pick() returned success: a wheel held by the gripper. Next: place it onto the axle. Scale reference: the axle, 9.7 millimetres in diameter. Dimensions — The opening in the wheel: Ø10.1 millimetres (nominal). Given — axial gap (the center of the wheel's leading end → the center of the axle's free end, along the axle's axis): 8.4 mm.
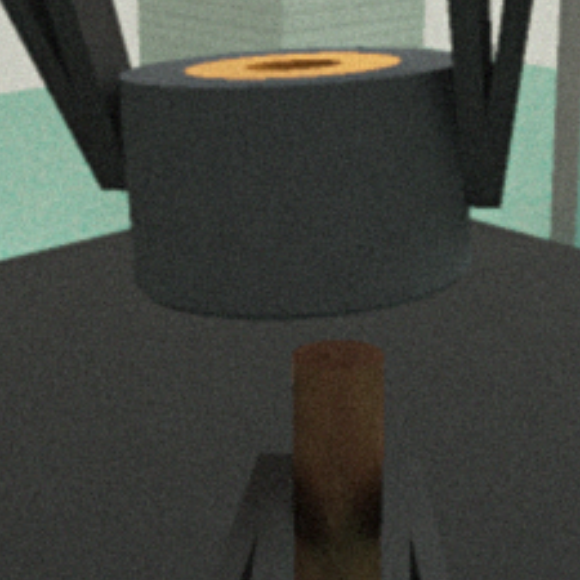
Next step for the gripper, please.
Tilt the wheel's rear end 2.7° right, pivoting on its leading end. Move the wheel 3.4 mm right and 2.1 mm to the near side. Then slide it straight on.
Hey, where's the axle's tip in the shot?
(337, 354)
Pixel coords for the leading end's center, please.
(304, 272)
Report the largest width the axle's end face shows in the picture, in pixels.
92 px
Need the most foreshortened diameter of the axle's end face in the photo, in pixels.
30 px
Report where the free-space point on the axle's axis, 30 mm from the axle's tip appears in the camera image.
(336, 70)
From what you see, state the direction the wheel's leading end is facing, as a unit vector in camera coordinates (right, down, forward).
[0.04, 0.98, 0.17]
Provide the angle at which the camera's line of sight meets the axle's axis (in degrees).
70.9°
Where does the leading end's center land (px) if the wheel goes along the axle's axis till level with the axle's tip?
(305, 348)
